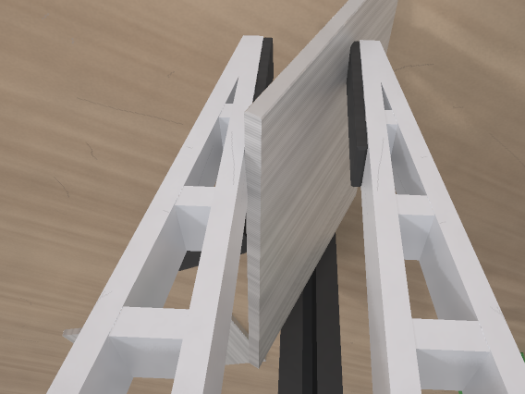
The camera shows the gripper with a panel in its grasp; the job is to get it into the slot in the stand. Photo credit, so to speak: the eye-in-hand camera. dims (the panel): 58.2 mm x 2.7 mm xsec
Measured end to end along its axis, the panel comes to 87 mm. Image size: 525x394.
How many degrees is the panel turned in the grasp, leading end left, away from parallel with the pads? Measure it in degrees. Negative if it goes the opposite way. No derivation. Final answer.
+2

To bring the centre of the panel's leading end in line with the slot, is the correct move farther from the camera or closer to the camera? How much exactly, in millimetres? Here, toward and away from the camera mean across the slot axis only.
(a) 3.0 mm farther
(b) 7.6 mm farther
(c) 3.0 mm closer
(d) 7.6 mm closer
d

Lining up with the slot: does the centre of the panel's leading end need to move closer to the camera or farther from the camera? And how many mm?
closer, 7.6 mm

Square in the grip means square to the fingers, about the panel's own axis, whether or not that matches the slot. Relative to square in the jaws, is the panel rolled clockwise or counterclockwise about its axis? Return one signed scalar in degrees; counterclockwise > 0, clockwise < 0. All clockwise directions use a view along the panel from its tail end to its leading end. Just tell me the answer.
-27

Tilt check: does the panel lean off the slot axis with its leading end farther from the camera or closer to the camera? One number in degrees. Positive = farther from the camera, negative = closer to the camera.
-2

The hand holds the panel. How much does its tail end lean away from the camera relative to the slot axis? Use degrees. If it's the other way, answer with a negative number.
+2

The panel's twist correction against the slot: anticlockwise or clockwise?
The twist correction is anticlockwise.

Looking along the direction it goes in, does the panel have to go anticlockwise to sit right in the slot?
Yes

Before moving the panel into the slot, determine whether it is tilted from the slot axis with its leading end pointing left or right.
left
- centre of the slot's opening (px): [309, 299]
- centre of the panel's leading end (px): [310, 267]
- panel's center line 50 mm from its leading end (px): [326, 152]
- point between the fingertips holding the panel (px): [310, 58]
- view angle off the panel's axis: 28°
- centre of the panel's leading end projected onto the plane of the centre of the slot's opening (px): [309, 272]
